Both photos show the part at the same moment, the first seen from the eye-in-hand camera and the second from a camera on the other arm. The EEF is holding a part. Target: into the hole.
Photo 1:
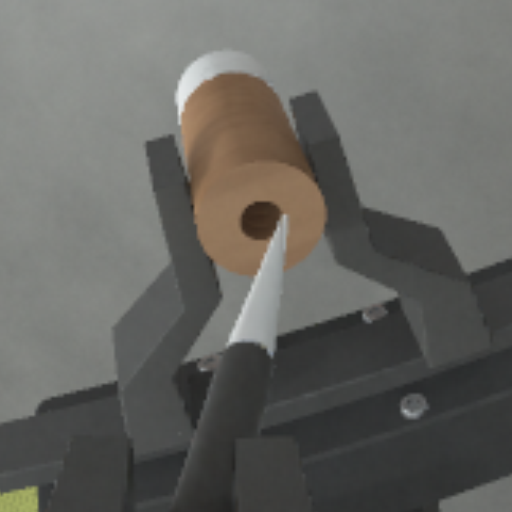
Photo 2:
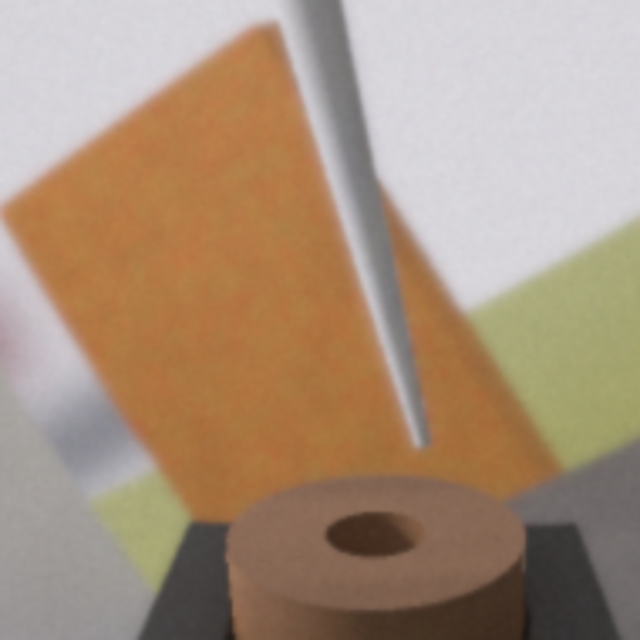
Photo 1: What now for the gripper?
Tilt the part's back end 13 deg right and 8 deg away from the camera, pivoting on its tip. Shift the part 3.3 mm left and 2.2 mm away from the camera. Then guide it straight in.
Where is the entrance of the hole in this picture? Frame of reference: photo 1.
(261, 220)
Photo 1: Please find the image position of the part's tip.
(285, 218)
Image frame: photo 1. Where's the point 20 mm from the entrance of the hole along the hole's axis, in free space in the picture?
(283, 293)
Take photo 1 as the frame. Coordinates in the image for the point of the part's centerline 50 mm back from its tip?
(228, 430)
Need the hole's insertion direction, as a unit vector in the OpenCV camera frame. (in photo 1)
[-0.08, -0.29, 0.95]
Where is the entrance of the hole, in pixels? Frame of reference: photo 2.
(375, 533)
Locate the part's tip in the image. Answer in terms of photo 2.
(424, 445)
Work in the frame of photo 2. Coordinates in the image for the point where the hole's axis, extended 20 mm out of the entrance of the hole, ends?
(366, 228)
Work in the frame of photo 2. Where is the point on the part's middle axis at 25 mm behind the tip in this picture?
(325, 68)
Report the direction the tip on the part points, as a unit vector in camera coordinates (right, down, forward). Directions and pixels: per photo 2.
[0.25, 0.96, -0.08]
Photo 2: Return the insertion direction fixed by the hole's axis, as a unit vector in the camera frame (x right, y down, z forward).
[0.02, 1.00, 0.05]
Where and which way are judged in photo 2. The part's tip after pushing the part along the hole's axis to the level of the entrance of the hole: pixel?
(425, 517)
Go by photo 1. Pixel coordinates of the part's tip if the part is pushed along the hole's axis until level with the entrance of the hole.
(279, 201)
